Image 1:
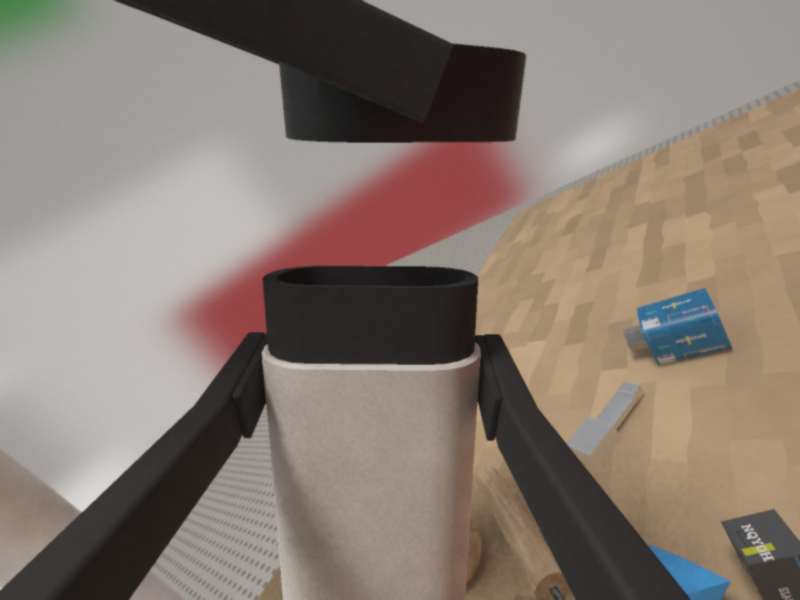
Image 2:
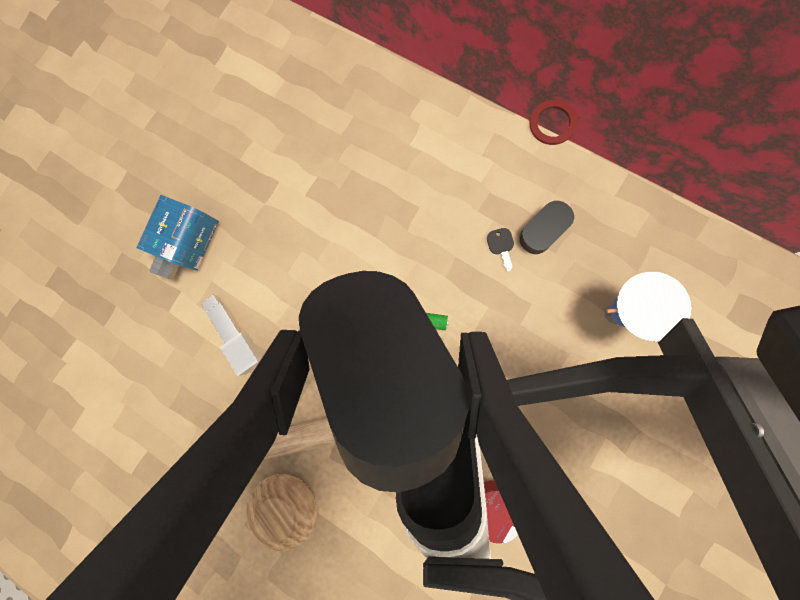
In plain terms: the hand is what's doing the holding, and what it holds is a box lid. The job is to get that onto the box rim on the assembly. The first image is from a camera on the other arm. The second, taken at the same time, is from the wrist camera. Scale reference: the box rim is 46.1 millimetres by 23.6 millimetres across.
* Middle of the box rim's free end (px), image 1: [371, 275]
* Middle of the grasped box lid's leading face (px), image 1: [405, 138]
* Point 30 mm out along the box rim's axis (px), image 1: [370, 127]
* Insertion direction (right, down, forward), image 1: [-0.01, 0.97, 0.26]
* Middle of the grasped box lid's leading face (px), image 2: [380, 386]
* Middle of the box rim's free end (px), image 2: [435, 452]
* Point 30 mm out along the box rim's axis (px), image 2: [421, 408]
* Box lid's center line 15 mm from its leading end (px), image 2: [377, 354]
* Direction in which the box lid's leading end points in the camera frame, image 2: [0.01, 0.65, 0.76]
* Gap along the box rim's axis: 29.3 mm
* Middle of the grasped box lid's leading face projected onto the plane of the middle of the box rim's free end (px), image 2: [401, 430]
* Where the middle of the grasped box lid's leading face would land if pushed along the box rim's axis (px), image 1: [403, 266]
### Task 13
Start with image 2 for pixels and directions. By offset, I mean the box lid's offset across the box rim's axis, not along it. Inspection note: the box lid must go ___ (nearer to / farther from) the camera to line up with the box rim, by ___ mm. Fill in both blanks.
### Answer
Nearer to, 10.4 mm
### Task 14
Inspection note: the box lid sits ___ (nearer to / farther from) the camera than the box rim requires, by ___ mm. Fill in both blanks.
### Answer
Farther from, 10.4 mm
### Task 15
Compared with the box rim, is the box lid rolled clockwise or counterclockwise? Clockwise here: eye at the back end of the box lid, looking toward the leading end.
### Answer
Counterclockwise
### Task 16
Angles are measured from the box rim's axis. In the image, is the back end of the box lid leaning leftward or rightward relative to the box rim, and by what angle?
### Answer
Rightward, 9°
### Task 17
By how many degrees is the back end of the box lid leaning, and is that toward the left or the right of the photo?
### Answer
9°, toward the right.
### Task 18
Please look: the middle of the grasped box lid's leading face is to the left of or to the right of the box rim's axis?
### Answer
Left
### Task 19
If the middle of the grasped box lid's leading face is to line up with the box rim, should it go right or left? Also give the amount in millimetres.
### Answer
Right, 7.3 mm
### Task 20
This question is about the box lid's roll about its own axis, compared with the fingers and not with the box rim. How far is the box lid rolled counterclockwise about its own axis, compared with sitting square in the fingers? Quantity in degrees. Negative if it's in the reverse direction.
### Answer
+24
